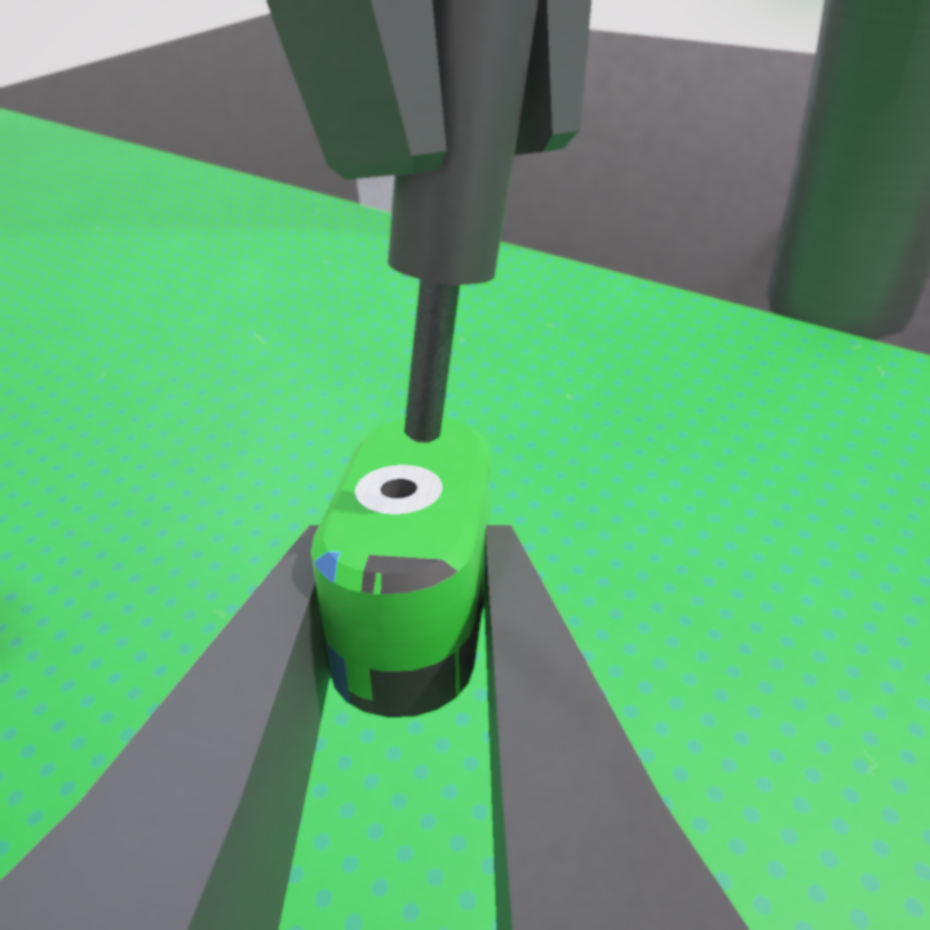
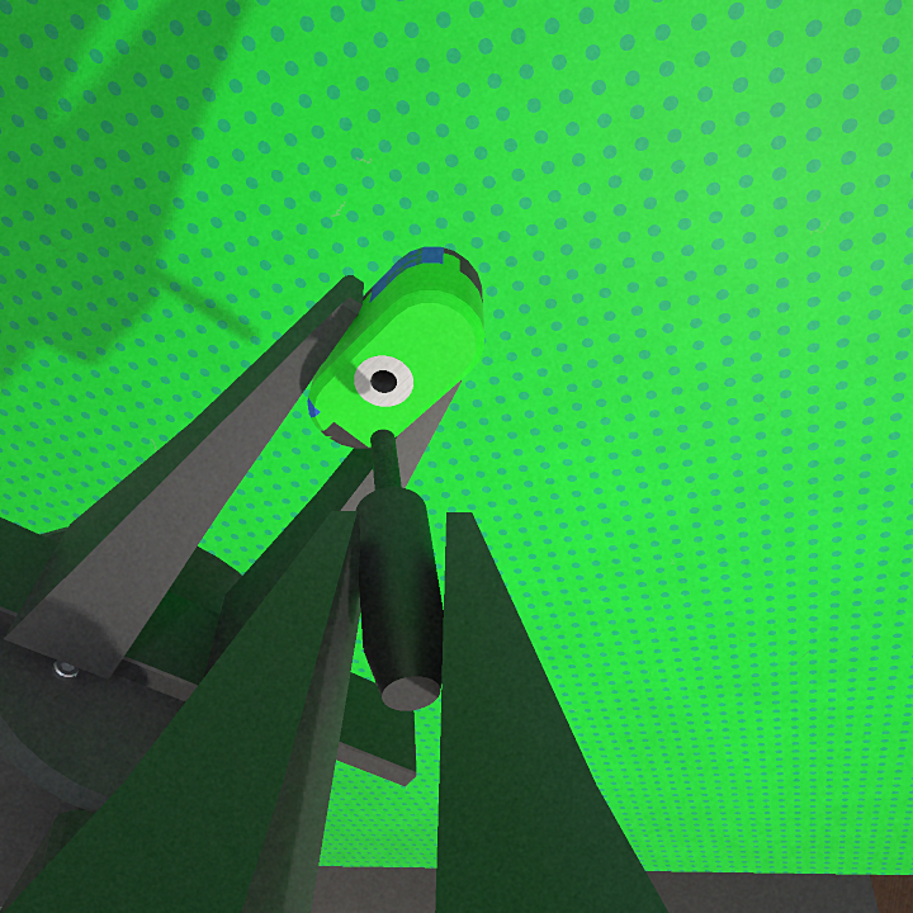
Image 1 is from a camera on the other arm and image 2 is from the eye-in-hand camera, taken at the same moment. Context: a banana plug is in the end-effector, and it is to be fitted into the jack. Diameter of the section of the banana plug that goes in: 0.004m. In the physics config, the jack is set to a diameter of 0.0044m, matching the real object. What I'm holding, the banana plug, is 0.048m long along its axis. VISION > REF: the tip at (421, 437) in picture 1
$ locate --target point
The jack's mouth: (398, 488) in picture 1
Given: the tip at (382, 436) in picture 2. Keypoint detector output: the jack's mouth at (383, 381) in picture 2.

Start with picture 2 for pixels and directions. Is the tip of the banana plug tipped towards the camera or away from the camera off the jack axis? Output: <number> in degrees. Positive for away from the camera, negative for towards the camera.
-1
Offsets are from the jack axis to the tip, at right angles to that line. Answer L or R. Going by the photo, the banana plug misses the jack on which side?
R
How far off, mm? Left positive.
-1.1 mm
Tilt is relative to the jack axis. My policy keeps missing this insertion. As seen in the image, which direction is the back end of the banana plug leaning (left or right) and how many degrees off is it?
Right, 9 degrees
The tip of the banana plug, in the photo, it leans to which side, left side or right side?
left
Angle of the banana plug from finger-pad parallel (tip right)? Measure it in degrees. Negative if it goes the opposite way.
-8
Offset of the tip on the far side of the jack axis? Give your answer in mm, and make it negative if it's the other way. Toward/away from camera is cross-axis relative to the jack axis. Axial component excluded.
4.8
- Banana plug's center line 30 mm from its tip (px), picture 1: (457, 131)
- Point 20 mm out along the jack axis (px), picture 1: (387, 325)
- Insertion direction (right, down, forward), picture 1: [0.01, 0.85, 0.53]
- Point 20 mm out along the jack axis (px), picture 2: (373, 453)
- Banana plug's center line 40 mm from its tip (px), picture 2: (405, 638)
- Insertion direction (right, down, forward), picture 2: [0.00, -0.60, 0.80]
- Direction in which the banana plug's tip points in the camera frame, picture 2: [-0.14, -0.63, 0.76]
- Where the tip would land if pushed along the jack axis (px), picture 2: (386, 406)
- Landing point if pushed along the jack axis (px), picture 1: (425, 507)
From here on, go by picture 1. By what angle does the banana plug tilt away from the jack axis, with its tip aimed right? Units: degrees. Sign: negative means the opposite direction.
-8
